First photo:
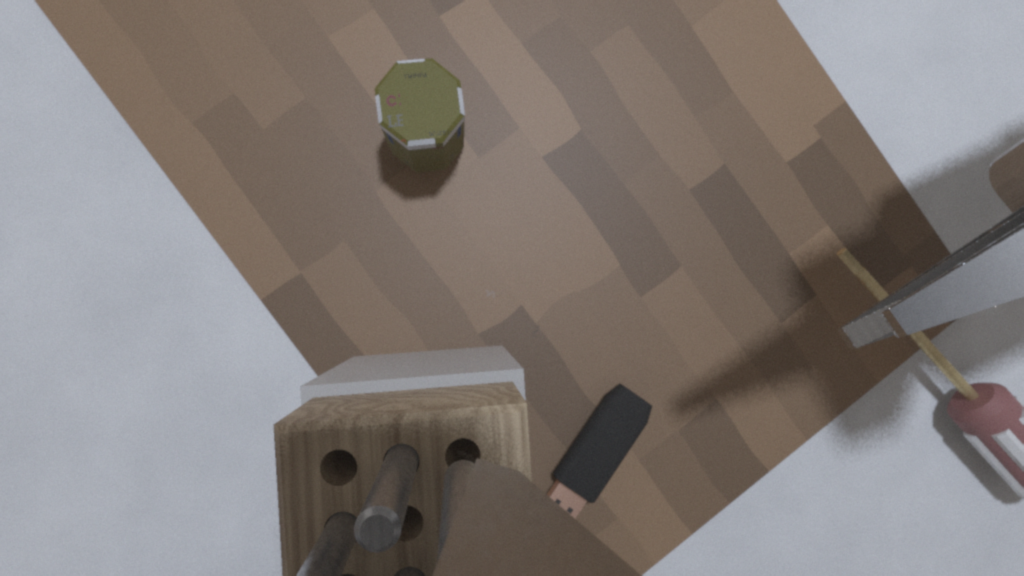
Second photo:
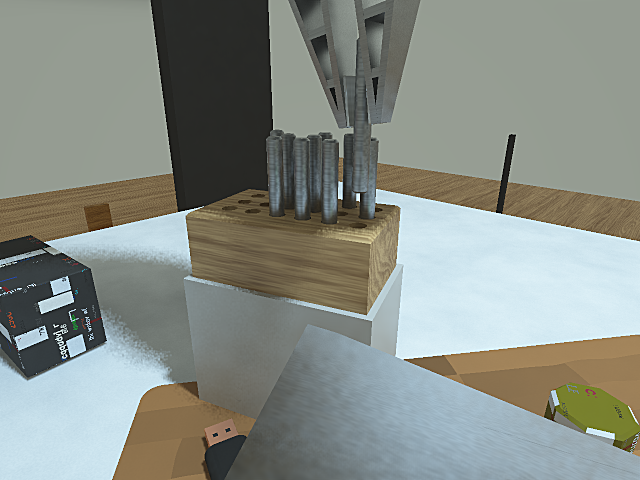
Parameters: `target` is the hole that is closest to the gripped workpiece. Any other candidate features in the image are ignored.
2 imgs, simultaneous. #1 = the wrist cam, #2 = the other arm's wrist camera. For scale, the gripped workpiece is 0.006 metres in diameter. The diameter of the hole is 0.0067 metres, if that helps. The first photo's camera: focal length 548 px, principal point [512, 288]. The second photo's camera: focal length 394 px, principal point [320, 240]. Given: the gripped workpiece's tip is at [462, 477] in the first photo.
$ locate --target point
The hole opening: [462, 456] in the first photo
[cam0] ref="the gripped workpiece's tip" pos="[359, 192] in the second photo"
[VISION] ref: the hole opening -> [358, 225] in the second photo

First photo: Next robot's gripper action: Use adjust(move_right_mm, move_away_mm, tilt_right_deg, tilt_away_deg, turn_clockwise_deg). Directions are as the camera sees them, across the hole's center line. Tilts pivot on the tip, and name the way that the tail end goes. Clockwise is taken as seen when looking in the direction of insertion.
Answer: adjust(0.1, 0.2, 0, 0, 0)
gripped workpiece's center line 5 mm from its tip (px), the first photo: [462, 487]
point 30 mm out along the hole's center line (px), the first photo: [464, 521]
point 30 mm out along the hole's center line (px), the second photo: [361, 142]
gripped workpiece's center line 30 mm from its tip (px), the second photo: [363, 103]
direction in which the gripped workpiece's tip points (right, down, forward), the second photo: [-0.01, 0.93, 0.36]
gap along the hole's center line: 12.6 mm
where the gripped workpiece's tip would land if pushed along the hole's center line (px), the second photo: [358, 225]
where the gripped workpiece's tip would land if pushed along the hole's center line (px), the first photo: [462, 455]
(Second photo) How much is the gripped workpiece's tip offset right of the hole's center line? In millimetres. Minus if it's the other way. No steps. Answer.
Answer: +0.2
